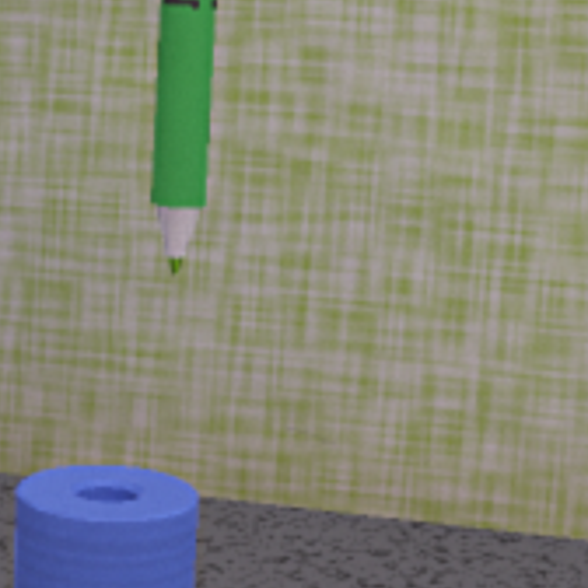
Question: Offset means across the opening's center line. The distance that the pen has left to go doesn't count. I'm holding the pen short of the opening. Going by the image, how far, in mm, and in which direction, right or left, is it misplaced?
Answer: 7.4 mm, right

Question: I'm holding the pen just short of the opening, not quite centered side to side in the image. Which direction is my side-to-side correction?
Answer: Leftward.

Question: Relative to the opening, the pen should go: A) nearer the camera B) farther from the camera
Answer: A

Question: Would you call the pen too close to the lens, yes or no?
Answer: No

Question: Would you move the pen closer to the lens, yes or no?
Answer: Yes
